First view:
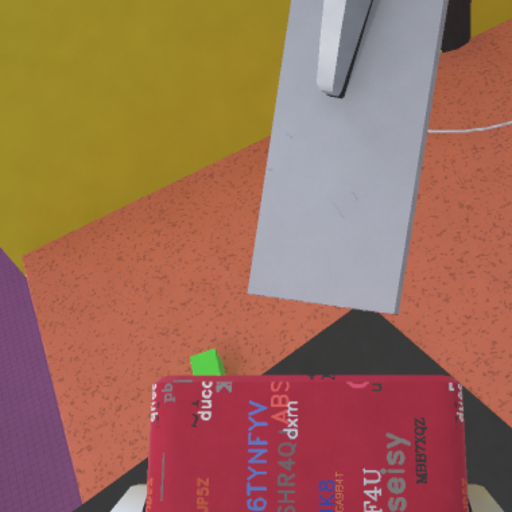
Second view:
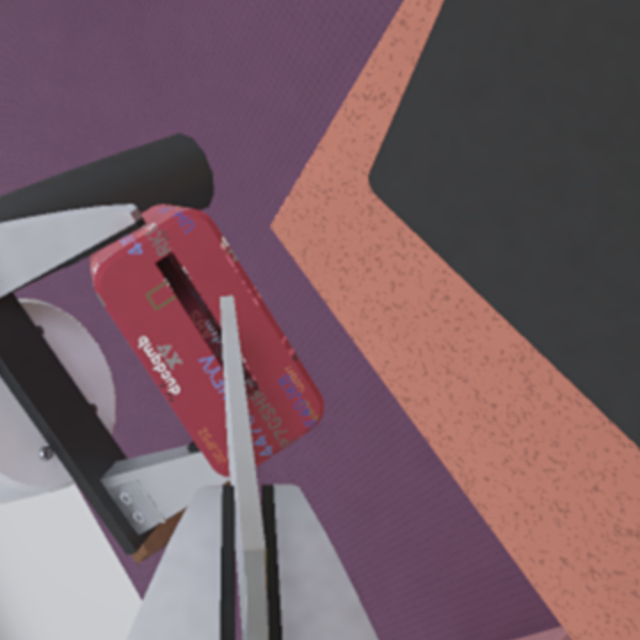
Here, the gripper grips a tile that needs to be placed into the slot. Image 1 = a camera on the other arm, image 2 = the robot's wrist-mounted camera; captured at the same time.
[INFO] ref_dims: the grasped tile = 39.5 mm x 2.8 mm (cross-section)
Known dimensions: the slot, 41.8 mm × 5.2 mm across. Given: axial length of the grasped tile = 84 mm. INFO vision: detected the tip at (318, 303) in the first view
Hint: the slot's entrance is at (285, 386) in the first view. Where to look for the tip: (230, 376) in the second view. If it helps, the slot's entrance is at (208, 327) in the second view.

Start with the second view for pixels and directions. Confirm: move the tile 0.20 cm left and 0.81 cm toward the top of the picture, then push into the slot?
No. Tilt the tile's tail end 7.4 deg right and 15.1 deg toward the top of the picture, pivoting on its tip. Twist it 27.8 deg counterclockwise, as seen from its tail end. Then make that move, and guide it straight in.
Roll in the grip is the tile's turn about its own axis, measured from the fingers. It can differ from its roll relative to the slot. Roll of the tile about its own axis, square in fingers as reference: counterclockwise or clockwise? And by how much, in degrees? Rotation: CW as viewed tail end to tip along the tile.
1.1 deg counterclockwise
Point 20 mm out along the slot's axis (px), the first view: (285, 304)
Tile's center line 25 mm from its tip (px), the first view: (334, 199)
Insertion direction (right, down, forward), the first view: [0.00, 0.98, -0.22]
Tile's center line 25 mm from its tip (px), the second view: (236, 434)
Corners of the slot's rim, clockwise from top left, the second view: (154, 263), (172, 251), (260, 389), (243, 400)
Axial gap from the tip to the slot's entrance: 1.95 cm
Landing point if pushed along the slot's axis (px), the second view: (216, 359)
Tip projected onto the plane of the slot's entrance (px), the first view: (319, 385)
